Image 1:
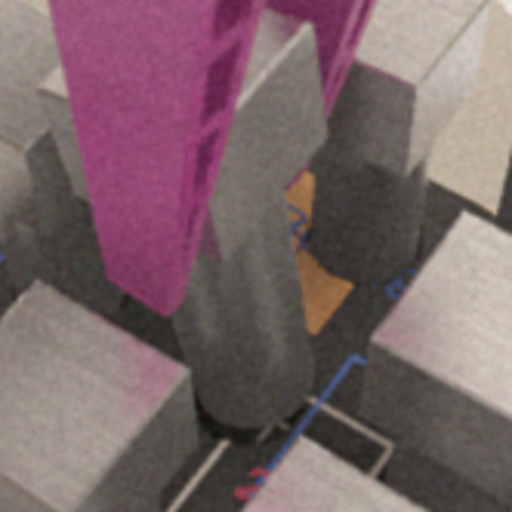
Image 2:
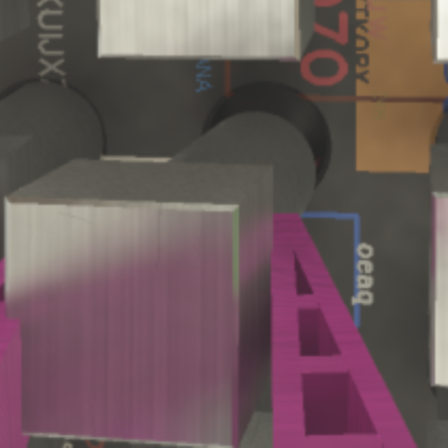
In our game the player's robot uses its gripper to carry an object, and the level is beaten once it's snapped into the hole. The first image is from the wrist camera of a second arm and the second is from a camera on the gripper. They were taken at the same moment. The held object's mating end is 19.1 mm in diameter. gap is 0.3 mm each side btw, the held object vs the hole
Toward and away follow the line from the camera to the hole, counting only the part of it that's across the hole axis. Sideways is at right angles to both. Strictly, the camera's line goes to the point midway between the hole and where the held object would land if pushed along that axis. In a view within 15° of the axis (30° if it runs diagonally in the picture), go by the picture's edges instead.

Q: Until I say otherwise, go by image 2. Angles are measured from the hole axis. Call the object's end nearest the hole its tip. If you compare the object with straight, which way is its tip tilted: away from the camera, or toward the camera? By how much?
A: Away from the camera, 5 degrees
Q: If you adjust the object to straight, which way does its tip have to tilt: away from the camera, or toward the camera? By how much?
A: Toward the camera, 5 degrees
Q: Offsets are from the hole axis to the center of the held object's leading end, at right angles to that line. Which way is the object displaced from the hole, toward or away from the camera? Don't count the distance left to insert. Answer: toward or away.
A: away
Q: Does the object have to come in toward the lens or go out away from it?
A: in
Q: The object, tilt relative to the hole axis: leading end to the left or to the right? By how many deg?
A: 5° right
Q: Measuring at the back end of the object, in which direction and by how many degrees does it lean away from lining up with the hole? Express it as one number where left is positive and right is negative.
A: +5°
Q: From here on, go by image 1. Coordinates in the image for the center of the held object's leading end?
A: x=254, y=375
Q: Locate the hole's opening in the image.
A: x=246, y=387
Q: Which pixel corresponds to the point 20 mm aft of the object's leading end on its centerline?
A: x=236, y=304
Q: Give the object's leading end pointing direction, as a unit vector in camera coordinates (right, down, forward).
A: [0.21, 0.52, 0.83]
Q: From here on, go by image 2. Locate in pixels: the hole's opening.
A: x=265, y=145
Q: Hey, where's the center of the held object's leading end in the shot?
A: x=255, y=172
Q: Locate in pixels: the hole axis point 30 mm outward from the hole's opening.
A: x=236, y=209
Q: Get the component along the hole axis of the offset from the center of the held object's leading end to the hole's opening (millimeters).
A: 7.1
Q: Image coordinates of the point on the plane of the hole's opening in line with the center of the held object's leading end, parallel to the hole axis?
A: x=262, y=158
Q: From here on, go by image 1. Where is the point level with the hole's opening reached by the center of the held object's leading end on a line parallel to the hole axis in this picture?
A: x=255, y=396
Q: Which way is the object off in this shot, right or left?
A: It's off to the right.
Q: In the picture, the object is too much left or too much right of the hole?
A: Too much right
